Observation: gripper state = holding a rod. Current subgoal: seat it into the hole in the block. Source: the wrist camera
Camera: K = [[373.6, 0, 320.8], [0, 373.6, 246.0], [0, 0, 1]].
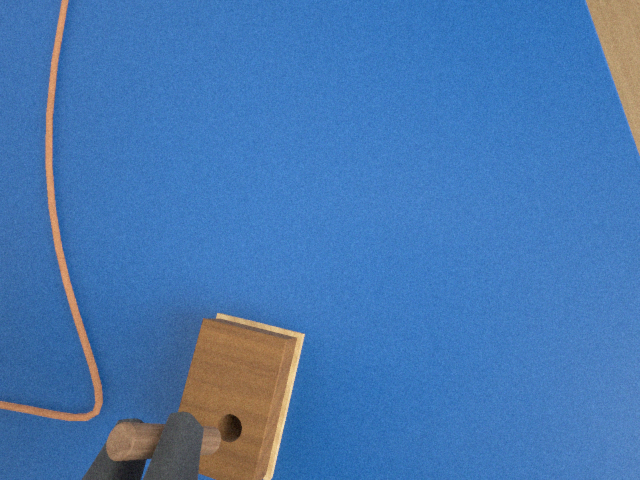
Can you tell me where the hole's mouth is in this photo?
(229, 428)
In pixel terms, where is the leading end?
(210, 440)
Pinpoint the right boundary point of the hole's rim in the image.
(241, 428)
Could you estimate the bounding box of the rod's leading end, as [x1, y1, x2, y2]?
[200, 427, 220, 453]
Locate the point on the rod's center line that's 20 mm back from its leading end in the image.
(172, 440)
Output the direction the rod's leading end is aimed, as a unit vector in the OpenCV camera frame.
[0.29, 0.44, 0.85]
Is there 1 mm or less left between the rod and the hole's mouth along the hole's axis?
no
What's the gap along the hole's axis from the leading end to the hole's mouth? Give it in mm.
8.8 mm
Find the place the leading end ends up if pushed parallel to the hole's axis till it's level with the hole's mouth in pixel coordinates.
(221, 432)
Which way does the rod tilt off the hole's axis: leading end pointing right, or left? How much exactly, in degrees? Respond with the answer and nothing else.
7.5 degrees right
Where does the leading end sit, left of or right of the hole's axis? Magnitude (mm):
2.8 mm left
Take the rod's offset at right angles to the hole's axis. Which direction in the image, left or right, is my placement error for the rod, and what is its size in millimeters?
Left, 2.8 mm
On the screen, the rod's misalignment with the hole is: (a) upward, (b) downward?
(b) downward
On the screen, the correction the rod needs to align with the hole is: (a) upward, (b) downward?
(a) upward
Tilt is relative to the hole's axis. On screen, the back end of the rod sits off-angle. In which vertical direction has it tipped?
Up
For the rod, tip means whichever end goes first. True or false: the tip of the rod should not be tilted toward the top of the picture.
False
